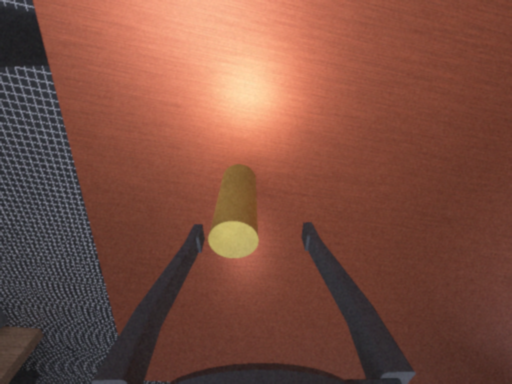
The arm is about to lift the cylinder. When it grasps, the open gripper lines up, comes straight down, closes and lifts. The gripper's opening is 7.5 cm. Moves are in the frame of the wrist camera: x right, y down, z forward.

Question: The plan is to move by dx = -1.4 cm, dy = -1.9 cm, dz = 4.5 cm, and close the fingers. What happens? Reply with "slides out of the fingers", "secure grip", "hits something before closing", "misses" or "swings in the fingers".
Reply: secure grip

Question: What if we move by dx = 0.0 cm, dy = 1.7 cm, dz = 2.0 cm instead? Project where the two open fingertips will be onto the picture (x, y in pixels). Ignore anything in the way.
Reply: (209, 247) and (297, 245)

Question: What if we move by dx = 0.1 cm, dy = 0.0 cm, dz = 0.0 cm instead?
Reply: (204, 231) and (302, 229)

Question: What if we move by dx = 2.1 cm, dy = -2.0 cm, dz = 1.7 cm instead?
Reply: (233, 204) and (322, 202)
